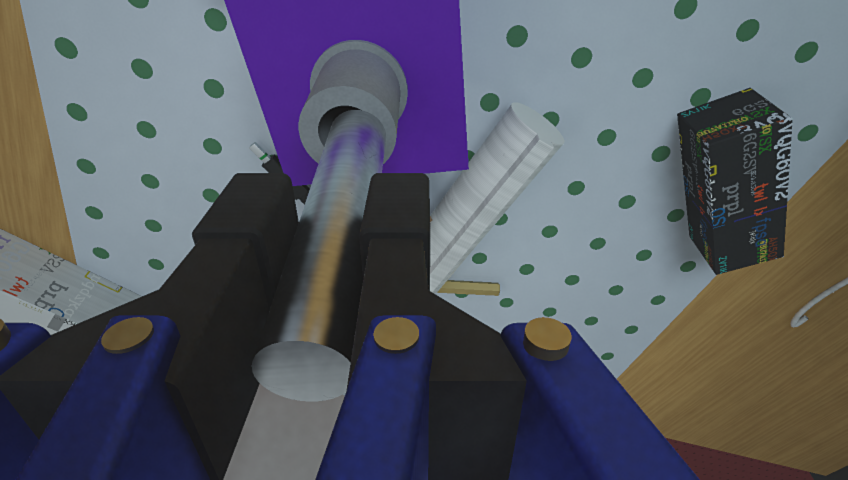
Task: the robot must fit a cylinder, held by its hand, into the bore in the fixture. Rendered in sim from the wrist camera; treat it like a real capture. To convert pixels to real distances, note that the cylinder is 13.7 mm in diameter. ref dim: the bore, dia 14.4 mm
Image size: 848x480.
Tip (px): (358, 136)
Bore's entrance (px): (347, 133)
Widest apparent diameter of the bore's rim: 61 px
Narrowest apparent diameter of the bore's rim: 52 px
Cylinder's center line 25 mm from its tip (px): (345, 193)
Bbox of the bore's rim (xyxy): [318, 105, 377, 159]
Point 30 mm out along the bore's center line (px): (328, 204)
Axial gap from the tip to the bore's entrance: 0 mm
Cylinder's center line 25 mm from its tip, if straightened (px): (345, 193)
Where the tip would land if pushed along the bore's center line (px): (358, 135)
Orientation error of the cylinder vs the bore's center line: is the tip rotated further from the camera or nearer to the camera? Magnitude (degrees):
0°
